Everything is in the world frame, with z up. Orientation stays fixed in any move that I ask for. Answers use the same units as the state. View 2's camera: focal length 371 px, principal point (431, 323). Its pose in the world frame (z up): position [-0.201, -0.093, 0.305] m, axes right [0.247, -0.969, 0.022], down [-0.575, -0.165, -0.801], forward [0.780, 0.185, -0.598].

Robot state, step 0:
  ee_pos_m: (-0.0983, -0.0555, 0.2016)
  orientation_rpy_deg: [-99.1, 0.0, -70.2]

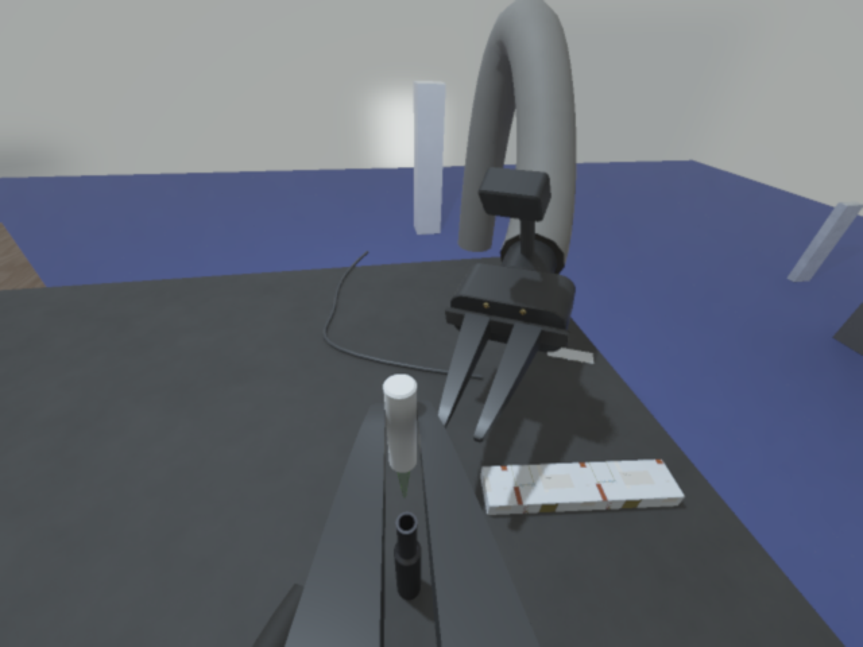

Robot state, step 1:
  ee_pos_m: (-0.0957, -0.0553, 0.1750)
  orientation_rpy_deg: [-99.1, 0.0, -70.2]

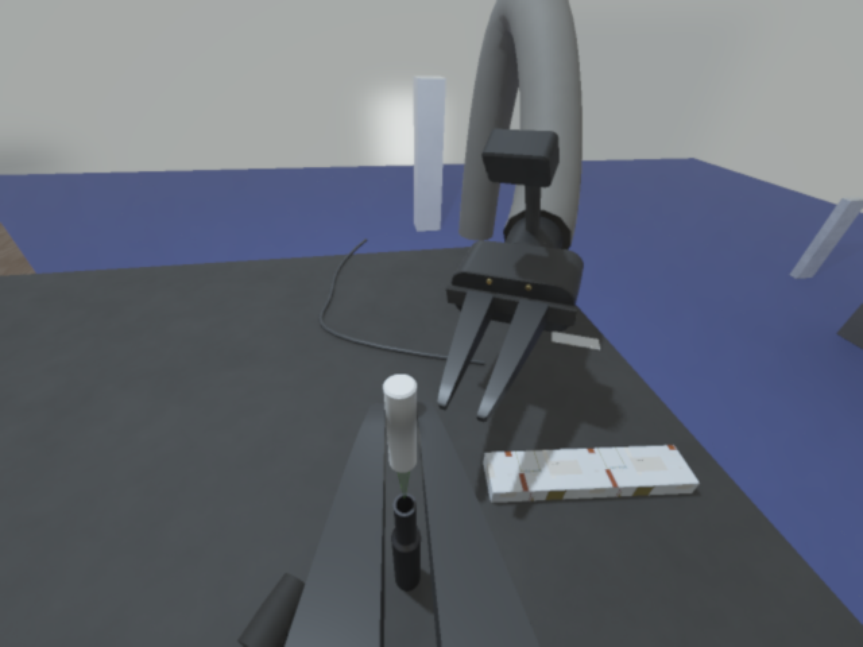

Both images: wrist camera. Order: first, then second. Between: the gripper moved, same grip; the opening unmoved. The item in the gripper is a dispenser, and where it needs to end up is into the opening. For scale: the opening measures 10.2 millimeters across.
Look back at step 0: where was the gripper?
(-0.0983, -0.0555, 0.2016)
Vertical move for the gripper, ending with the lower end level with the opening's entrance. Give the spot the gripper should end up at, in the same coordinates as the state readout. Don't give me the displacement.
(-0.0957, -0.0553, 0.1729)
